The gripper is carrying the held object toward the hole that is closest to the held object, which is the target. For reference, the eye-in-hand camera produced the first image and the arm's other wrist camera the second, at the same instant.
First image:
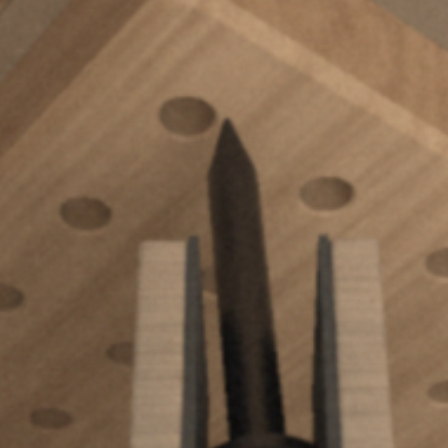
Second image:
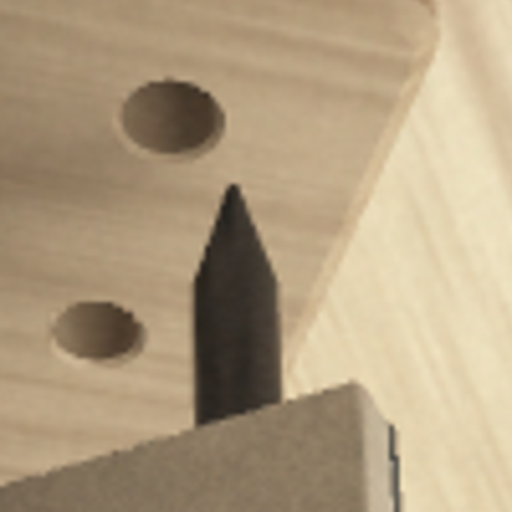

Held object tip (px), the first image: [226, 120]
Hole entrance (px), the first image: [186, 119]
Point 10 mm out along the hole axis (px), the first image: [184, 204]
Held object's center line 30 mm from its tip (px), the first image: [255, 415]
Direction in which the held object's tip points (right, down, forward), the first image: [-0.07, -0.83, 0.55]
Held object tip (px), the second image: [233, 188]
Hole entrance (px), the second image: [169, 122]
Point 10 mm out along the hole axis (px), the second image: [169, 268]
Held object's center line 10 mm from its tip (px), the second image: [236, 347]
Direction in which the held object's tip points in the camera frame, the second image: [-0.01, -0.86, 0.51]
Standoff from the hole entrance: 2.1 mm
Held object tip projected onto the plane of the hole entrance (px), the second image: [232, 159]
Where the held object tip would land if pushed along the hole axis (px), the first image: [226, 103]
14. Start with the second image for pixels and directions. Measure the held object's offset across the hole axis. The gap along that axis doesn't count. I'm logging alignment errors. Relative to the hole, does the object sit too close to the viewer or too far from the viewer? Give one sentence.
It sits too far from the viewer.
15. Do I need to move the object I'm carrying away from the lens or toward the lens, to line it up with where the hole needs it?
I need to move it toward the lens.
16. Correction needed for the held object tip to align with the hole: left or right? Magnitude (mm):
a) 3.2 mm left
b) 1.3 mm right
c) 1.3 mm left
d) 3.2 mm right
a
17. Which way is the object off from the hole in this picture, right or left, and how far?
Right, 3.2 mm
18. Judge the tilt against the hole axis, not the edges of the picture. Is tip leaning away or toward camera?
toward
